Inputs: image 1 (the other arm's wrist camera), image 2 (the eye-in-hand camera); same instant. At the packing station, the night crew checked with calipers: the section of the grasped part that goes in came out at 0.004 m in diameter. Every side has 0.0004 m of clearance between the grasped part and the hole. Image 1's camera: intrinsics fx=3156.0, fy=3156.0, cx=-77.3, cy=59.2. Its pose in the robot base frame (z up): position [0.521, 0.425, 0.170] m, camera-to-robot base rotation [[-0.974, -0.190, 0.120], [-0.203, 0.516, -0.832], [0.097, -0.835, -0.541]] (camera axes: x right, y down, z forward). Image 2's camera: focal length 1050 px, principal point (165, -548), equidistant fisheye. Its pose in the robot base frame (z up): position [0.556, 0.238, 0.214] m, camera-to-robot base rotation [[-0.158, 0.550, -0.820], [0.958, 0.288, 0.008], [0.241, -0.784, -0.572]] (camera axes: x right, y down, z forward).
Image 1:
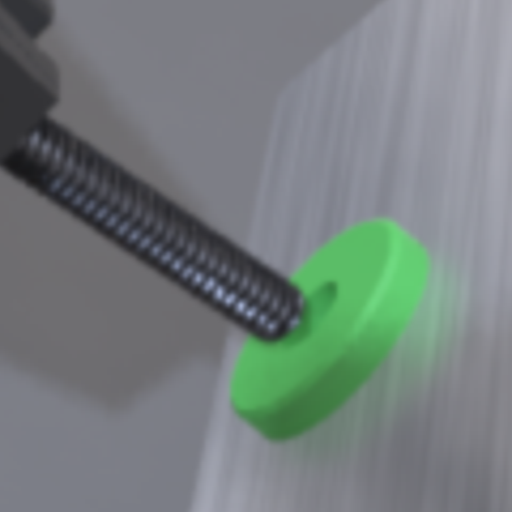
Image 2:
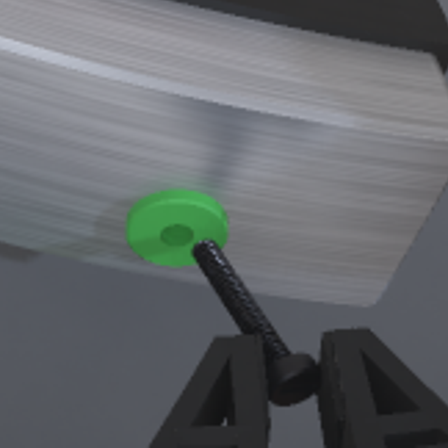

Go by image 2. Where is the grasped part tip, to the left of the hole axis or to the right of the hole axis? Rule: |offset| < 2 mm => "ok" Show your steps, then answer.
Tip at (203, 247), hole at (177, 235)
Gap along the axis ≈ 2.6 mm
Pushed straight in, it lands at (203, 236)
Its miss has a component of 26.0 px right
Scale that way ≈ 7.06 px/mm
Offset = 26.0 / 7.06 = 3.7 mm
Answer: Right
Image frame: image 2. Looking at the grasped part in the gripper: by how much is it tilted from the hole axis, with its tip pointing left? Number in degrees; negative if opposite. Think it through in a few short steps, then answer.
Tip at (203, 247)
30 mm back along its center line: (297, 388)
If it were straight, that would be at (210, 405)
The difference has a component of 88.1 px right
At about 8.44 px/mm, that's 88.1 / 8.44 = 10.4 mm
Its rear end leans asin(10.4 / 30) = 20° that way, so its tip points left
Answer: +20
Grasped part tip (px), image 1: (281, 315)
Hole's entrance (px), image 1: (309, 314)
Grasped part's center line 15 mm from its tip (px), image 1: (105, 196)
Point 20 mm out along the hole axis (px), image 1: (54, 107)
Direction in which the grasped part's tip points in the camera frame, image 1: [0.71, 0.48, 0.52]
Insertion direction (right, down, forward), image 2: [0.00, -0.03, 1.00]
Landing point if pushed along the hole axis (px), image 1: (314, 341)
